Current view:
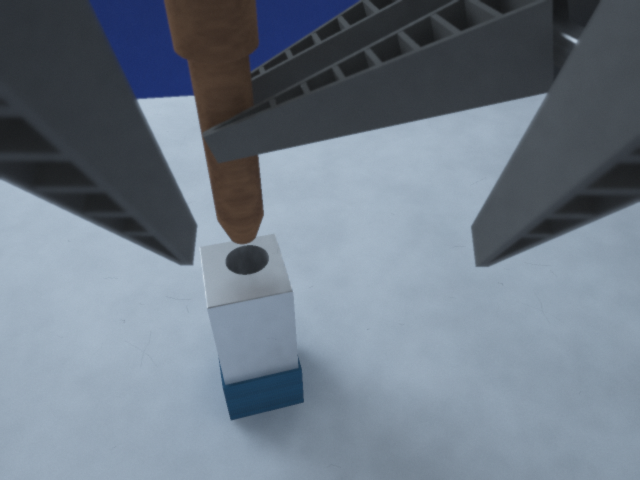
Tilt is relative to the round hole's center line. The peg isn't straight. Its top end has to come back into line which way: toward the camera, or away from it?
away
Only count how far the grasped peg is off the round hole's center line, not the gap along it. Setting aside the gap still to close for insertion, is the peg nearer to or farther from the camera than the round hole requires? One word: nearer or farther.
nearer
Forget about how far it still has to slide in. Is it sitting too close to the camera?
Yes
